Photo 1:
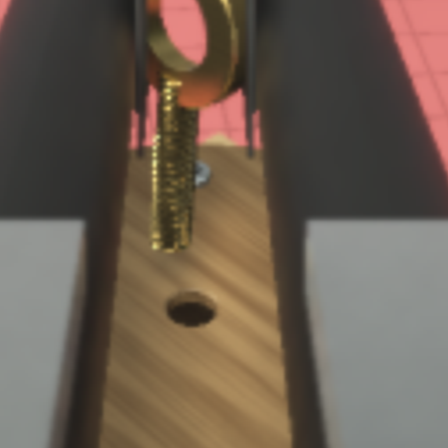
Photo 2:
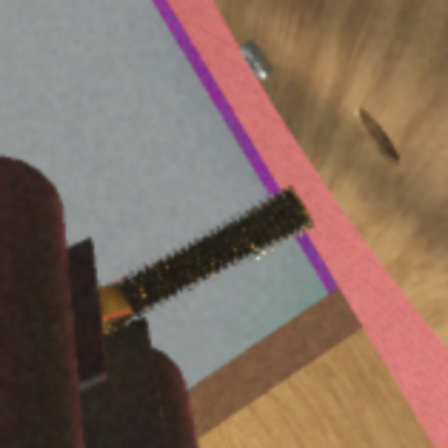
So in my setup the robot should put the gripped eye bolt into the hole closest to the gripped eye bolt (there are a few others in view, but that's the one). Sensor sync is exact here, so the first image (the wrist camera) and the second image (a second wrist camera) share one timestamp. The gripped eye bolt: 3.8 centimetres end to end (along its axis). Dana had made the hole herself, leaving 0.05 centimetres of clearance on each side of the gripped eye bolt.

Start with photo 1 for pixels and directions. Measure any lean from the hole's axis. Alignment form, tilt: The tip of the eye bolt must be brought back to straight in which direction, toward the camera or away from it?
The tip must be brought back 7° away from the camera.

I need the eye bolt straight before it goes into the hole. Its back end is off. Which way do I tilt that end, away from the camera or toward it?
Toward the camera.

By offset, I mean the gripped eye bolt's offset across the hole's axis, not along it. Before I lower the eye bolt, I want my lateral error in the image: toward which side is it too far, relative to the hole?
The left.

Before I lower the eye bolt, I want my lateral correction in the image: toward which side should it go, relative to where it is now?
The right.

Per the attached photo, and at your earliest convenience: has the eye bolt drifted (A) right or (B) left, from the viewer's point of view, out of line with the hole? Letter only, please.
B

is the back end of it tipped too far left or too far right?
right

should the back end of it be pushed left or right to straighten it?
left

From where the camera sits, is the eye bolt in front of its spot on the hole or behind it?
behind

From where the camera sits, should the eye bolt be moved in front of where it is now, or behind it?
in front

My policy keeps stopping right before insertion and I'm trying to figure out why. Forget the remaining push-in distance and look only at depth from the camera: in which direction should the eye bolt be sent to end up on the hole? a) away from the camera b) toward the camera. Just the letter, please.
b
